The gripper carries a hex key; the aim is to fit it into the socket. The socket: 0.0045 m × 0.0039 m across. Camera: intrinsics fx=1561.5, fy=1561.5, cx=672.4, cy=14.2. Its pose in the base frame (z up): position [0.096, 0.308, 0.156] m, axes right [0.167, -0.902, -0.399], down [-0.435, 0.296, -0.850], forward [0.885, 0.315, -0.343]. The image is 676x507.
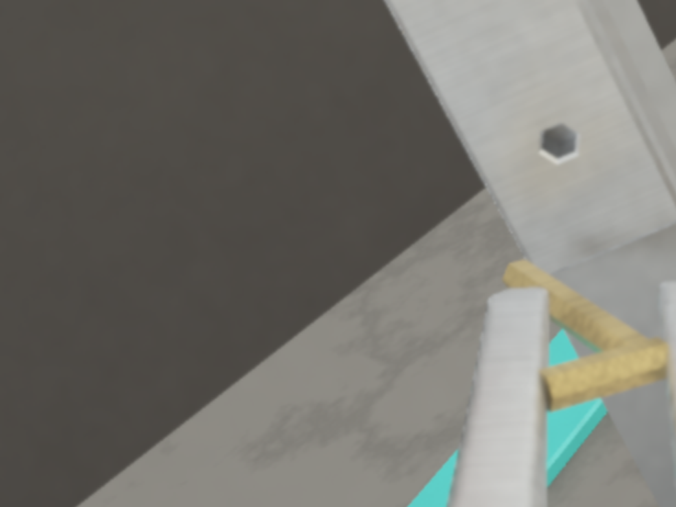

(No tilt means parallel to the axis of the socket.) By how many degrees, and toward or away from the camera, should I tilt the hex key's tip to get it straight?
14 degrees, toward the camera.
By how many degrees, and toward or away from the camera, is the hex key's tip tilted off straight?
14 degrees, away from the camera.
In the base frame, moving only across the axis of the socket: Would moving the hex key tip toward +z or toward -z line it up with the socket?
+z
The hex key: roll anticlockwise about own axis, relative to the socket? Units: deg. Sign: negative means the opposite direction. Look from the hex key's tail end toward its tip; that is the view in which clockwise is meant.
-23
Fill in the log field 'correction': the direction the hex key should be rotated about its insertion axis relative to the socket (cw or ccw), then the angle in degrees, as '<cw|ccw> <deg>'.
ccw 23
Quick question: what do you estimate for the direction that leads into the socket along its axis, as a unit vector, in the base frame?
[0.97, 0.25, 0.00]
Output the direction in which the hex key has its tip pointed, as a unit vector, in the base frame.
[0.74, 0.67, 0.01]
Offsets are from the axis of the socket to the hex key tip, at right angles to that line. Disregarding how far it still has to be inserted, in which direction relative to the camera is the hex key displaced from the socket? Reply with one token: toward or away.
away
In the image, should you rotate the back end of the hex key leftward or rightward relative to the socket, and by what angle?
Leftward, 25°
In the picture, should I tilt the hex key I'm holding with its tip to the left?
No
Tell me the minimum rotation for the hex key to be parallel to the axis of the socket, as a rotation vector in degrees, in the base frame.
[0, 0, -28]
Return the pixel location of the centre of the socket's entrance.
(559, 143)
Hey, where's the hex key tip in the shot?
(517, 275)
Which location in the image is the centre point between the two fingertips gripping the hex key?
(604, 302)
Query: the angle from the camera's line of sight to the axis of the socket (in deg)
25 degrees
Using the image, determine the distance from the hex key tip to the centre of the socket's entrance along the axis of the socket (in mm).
10.3 mm
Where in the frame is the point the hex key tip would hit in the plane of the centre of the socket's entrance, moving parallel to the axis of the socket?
(520, 232)
